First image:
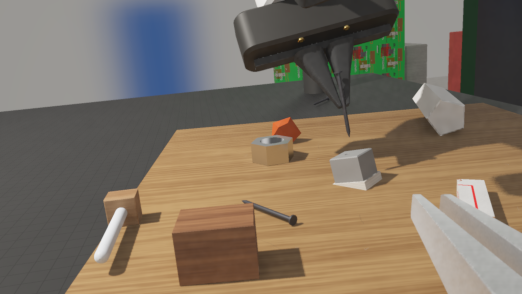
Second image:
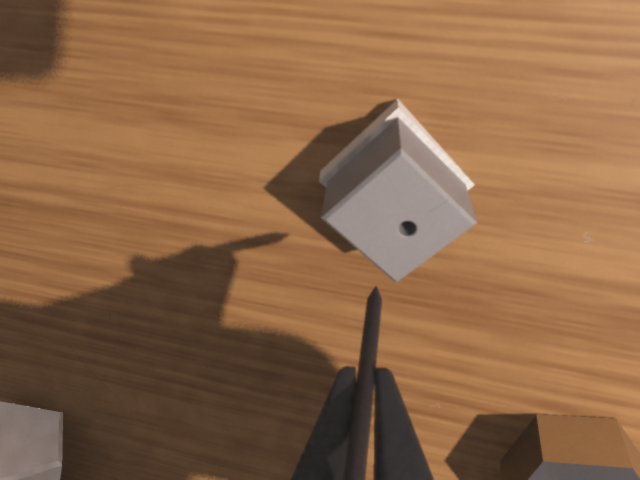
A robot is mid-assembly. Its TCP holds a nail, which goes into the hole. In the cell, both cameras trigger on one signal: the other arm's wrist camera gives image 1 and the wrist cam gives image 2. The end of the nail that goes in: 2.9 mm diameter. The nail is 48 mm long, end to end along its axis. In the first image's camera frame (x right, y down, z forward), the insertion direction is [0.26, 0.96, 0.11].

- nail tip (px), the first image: [349, 137]
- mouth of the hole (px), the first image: [347, 154]
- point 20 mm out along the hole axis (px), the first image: [340, 126]
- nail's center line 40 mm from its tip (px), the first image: [339, 82]
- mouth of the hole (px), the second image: [407, 229]
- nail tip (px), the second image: [376, 286]
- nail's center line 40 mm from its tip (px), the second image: [356, 461]
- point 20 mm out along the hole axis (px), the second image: [412, 289]
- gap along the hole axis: 10.0 mm
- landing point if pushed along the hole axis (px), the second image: [376, 258]
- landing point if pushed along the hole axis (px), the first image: [352, 150]
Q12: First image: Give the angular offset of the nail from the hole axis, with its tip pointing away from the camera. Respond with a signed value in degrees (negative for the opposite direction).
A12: -1
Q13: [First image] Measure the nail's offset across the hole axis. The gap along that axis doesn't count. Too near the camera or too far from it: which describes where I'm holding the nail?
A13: Too far from it.
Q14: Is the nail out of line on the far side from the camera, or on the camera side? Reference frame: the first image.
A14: On the far side from the camera, 8.5 mm.
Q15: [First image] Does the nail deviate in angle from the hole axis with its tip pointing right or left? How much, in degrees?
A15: left, 4 deg
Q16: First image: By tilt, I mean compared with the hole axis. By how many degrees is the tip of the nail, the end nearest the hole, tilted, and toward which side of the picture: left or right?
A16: 4° to the left
